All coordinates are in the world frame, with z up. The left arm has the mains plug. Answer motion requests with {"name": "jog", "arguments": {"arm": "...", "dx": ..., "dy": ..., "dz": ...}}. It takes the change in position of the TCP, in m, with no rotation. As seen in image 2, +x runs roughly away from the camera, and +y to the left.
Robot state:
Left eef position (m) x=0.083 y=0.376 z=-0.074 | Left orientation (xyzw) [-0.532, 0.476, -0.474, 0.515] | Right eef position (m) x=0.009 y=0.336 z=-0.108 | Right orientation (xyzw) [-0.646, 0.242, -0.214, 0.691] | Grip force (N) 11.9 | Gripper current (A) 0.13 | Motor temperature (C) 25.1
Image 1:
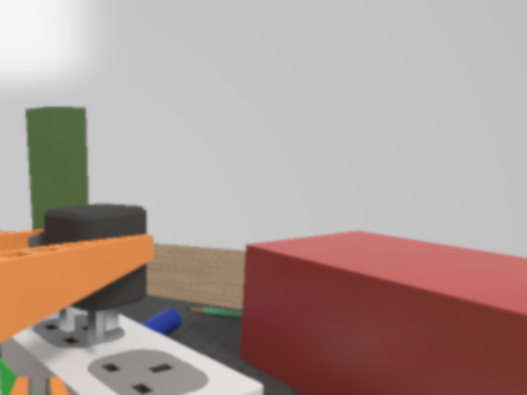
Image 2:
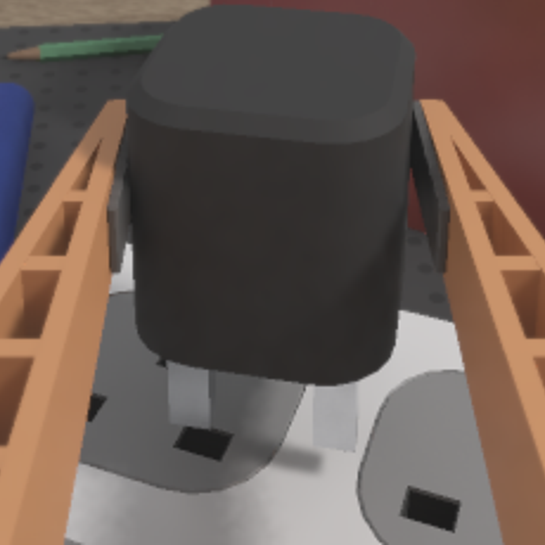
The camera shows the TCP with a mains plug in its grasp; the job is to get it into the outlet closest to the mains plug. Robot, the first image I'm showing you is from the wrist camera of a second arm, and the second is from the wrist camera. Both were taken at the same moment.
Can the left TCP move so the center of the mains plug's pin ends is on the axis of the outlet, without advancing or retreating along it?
{"name": "jog", "arguments": {"arm": "left", "dx": 0.004, "dy": 0.019, "dz": 0.000}}
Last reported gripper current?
0.13 A
